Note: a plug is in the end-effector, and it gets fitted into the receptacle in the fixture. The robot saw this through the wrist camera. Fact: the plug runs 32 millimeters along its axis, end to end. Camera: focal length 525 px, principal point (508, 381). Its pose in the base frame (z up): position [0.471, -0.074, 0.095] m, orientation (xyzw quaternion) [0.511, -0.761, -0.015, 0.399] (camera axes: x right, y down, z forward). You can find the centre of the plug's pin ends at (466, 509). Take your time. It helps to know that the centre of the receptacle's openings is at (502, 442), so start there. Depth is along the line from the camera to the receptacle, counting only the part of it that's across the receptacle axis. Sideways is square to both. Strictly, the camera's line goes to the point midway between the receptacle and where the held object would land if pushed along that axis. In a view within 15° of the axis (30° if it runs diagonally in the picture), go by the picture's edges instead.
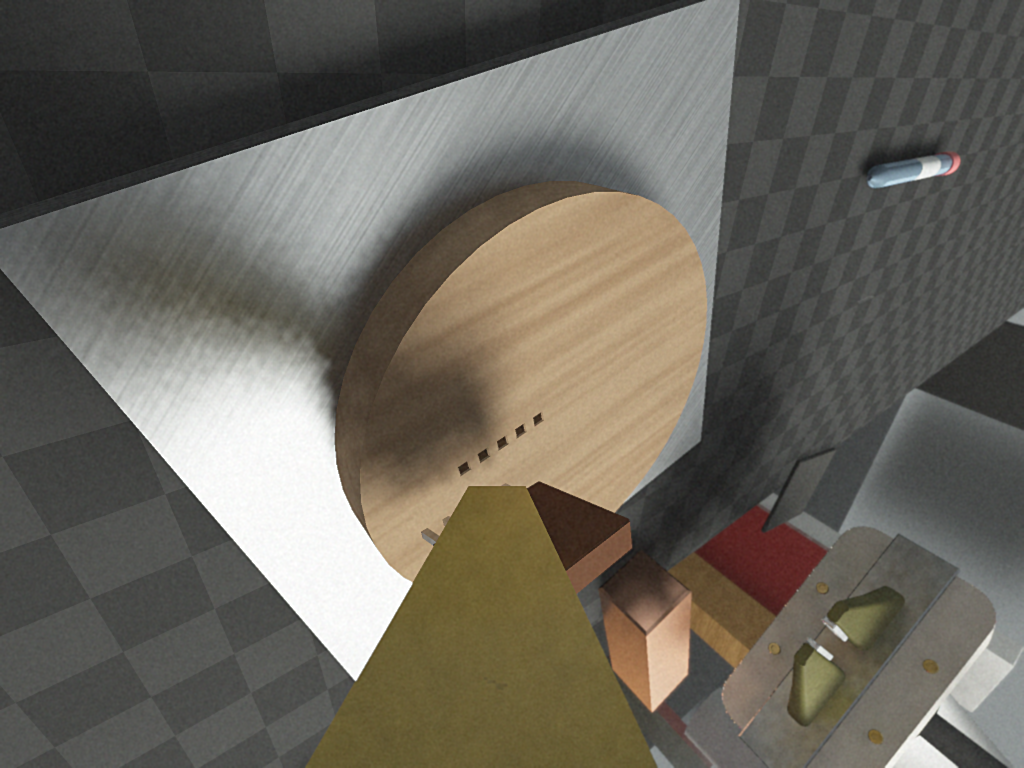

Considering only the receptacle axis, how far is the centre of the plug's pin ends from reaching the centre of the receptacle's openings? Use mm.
6 mm
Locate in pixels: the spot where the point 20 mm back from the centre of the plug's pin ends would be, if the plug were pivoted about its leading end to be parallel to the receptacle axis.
(526, 575)
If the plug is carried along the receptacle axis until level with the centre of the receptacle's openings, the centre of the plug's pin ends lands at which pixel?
(452, 493)
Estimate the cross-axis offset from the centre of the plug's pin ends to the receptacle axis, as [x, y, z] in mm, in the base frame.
[4.7, -14.5, 0.0]
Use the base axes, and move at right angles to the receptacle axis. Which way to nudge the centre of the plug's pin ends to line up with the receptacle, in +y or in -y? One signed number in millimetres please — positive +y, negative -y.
-14
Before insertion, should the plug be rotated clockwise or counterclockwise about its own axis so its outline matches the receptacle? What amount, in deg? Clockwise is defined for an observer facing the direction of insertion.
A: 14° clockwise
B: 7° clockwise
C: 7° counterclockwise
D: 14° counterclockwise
D
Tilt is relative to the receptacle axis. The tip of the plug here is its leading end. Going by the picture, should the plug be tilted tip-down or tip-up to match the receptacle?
tip-up
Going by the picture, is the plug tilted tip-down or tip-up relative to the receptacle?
tip-down
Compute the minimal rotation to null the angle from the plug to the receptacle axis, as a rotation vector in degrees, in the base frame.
[-9, -14, 0]
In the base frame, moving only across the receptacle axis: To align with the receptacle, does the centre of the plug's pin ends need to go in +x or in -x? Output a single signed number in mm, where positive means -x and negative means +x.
-5
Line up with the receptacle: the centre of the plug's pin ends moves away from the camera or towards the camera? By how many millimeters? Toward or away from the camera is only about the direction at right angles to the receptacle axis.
0 mm
